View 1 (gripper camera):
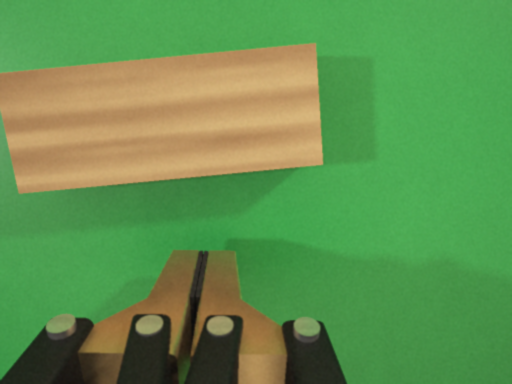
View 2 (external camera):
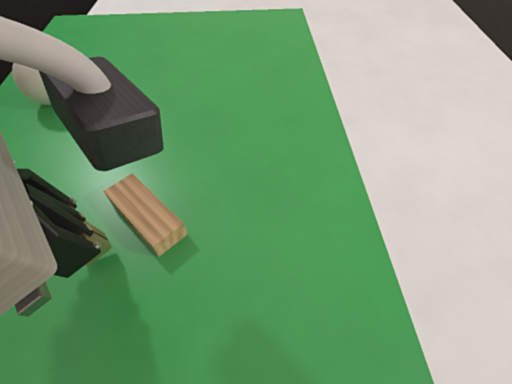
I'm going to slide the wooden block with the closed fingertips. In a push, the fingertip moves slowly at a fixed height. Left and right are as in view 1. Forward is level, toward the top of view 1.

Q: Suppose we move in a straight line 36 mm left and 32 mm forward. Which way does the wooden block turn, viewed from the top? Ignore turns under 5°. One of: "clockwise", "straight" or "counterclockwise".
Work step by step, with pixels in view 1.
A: The push goes from [204, 283] to [48, 158].
In view 1, it goes mostly left.
The center of mass is at [170, 120].
The push's line passes below the center of mass.
Pushing left, below the center of mass, turns it clockwise.
Answer: clockwise
